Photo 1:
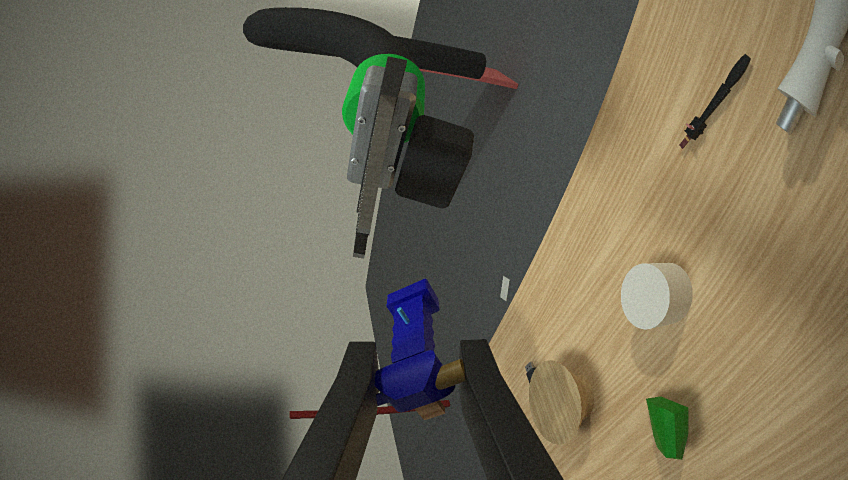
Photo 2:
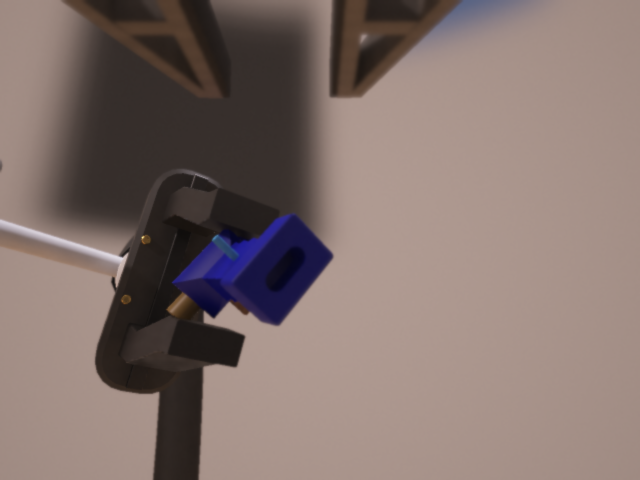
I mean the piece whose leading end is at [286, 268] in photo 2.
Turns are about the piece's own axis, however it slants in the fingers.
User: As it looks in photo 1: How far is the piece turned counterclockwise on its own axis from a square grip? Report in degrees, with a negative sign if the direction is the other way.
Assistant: 26
